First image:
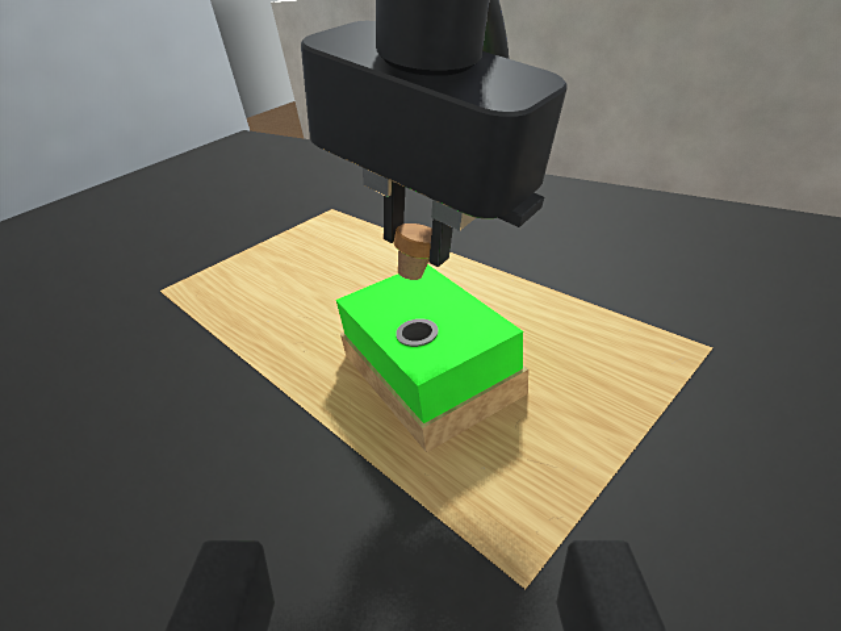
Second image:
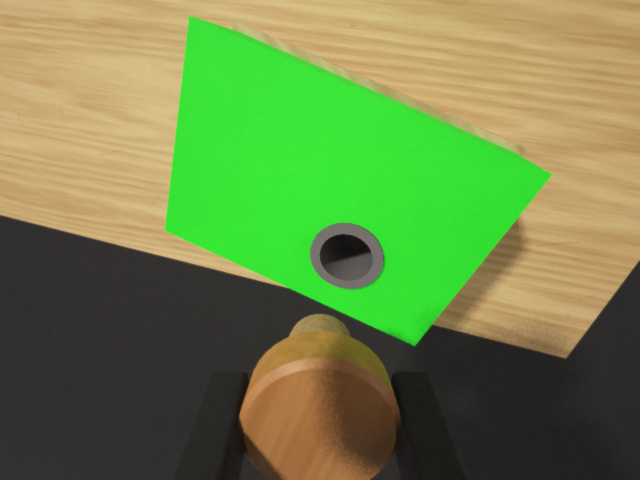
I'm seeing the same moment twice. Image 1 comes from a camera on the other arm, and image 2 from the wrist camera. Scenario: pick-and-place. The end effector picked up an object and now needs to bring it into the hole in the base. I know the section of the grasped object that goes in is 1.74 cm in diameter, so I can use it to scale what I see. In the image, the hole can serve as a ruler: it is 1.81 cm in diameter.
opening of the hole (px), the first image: (416, 331)
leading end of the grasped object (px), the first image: (410, 273)
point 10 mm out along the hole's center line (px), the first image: (414, 317)
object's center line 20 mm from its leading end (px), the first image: (417, 240)
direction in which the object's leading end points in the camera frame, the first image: [-0.21, 0.82, 0.54]
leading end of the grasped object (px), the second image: (319, 342)
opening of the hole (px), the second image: (345, 258)
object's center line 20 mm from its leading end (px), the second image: (319, 411)
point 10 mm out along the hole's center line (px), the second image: (340, 274)
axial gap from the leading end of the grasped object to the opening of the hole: 40 mm
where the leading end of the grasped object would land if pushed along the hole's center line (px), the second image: (346, 256)
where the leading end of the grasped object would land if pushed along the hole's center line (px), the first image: (418, 330)

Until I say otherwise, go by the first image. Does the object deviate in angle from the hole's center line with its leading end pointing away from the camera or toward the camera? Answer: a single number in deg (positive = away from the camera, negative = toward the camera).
-2

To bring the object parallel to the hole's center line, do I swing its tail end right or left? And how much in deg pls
left, 19°

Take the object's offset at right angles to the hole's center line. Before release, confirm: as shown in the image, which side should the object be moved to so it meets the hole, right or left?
Left

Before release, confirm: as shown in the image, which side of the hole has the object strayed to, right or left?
Right

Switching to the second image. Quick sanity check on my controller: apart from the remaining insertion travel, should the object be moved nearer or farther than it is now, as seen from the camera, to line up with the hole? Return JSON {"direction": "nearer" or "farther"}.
{"direction": "farther"}

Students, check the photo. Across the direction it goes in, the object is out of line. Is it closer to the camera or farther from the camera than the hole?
Closer
